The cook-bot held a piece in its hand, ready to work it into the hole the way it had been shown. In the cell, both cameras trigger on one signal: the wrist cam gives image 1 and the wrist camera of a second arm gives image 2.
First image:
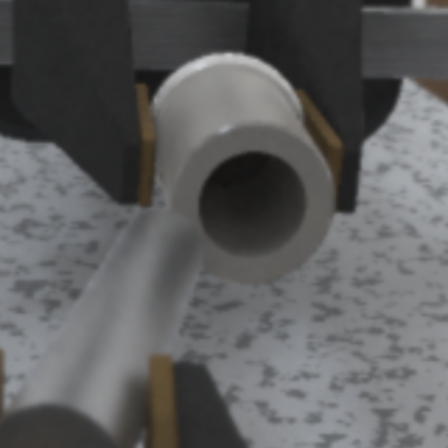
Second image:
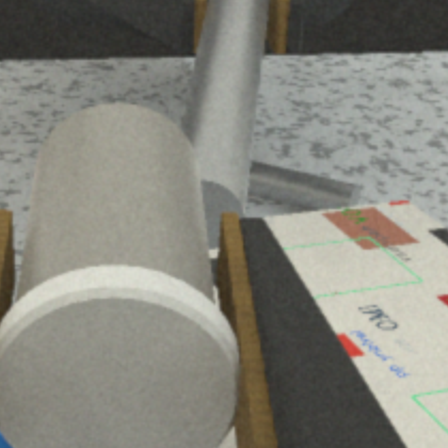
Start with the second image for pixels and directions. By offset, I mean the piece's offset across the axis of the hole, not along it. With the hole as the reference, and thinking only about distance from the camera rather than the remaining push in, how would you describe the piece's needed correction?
Closer to the camera
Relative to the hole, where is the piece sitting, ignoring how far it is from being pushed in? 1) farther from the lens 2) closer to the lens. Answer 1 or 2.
1
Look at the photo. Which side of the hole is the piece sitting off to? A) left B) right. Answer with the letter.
B
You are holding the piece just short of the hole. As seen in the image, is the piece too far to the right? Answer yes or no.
Yes
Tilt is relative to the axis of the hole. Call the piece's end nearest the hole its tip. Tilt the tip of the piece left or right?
Right
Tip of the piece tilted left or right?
Left
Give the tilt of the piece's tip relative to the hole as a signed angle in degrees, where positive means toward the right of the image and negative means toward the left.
-9°
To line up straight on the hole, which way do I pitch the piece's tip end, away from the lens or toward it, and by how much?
Toward the lens, 3°
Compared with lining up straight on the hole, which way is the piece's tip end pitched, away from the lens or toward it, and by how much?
Away from the lens, 3°
